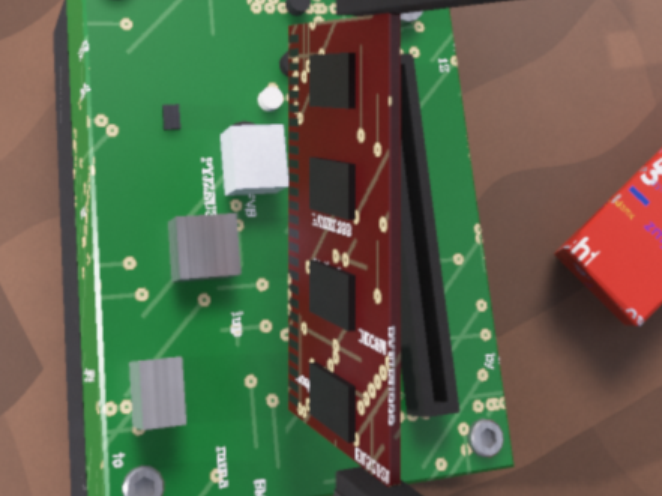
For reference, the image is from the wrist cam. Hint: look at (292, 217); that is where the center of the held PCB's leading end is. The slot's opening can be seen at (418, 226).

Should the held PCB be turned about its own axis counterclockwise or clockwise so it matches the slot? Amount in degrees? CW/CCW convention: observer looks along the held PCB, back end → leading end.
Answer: 0°
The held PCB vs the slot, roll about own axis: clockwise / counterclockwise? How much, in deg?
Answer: 0°
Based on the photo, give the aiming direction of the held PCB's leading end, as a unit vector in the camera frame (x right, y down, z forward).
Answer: [-0.40, 0.00, 0.92]
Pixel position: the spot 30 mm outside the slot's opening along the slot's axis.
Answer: (509, 197)
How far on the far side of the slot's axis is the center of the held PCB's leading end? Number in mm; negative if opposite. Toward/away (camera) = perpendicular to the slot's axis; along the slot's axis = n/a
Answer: -26
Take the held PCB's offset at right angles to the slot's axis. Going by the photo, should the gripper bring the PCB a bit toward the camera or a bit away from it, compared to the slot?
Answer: A bit away from the camera, 26 mm.
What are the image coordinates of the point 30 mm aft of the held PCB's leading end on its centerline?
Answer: (391, 248)
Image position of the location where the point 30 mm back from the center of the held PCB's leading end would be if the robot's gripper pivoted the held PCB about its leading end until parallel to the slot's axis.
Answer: (372, 181)
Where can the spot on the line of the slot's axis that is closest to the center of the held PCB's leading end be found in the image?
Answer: (459, 213)
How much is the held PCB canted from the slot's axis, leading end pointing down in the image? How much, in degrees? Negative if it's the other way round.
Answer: -16
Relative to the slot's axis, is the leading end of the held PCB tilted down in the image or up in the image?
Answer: up
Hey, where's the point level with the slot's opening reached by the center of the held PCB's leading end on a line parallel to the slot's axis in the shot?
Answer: (264, 230)
